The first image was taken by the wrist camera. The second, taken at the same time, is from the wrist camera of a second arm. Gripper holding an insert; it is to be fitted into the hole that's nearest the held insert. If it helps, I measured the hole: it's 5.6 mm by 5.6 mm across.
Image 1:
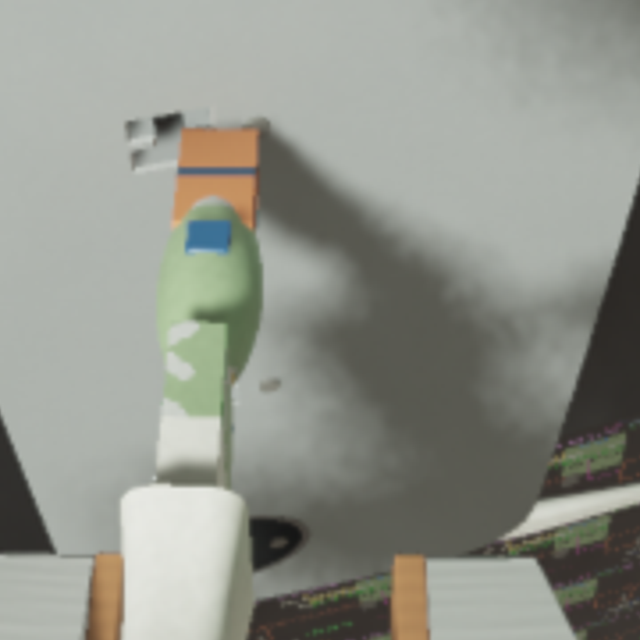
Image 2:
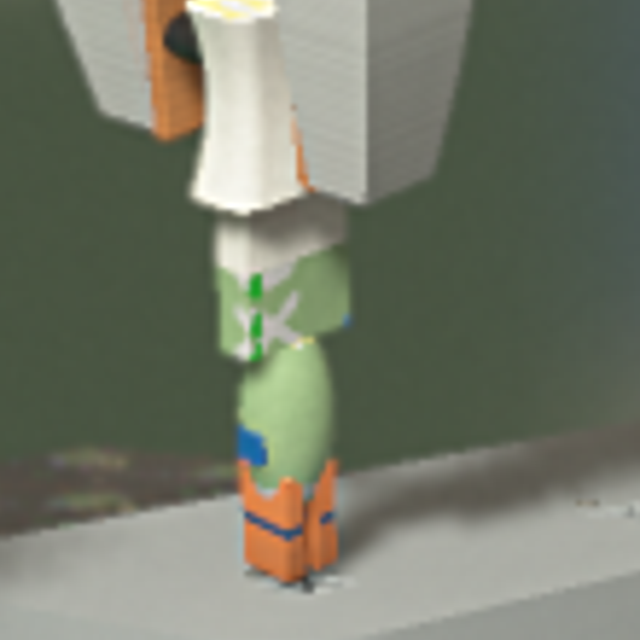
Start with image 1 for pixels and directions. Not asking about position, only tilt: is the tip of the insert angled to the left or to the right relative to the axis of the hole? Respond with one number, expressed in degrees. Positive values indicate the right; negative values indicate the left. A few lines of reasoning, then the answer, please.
Tip at [221, 154]
30 mm back along its center line: [192, 518]
If it were straight, that would be at [317, 553]
The difference has a component of 111.7 px to the left
At about 17.1 px/mm, that's 111.7 / 17.1 = 6.5 mm
Its back end leans asin(6.5 / 30) = 13° that way, so its tip points to the right
=> +13
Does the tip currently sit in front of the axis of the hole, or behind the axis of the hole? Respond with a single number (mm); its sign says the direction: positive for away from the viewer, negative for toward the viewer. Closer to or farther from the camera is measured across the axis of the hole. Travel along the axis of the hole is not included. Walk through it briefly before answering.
Image 1: tip at [221, 154], hole at [172, 140]
Image 2: tip at [290, 562], hole at [308, 583]
Let g be the gap along the axis, d the offset away from image 1's camera, and s the offset to the right in image 1
s ≈ 3.1 mm
In image 1 it looks 1.7 mm out along the axis: 0.81 g + 0.58 d - 0.01 s = 1.7
In image 2 it looks -1.4 mm across the axis (right is positive): 0.68 d - 0.73 s = -1.4
Solving: g = 1.2 mm, d = 1.3 mm
=> +1.3
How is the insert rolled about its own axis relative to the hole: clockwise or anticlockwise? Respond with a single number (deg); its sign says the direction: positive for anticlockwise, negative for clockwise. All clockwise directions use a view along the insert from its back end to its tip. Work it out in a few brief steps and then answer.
Across its tip, its midline runs from [184, 154] to [258, 155]
Matched to the hole, that would run from [184, 155] to [258, 154]
So it's rolled about 1° clockwise
=> -1
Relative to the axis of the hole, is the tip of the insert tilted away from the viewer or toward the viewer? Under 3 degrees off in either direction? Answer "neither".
away
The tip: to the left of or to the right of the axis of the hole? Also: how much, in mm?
3.1 mm right
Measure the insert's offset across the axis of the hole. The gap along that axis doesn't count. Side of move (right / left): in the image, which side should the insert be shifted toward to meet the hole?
Left
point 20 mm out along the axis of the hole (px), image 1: [228, 394]
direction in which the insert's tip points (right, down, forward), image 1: [0.01, -0.68, 0.73]
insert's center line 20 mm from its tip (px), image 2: [285, 332]
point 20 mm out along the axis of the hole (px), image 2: [299, 329]
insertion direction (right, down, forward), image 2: [0.03, 1.00, 0.05]
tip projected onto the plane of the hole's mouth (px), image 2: [290, 576]
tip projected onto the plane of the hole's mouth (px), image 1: [218, 141]
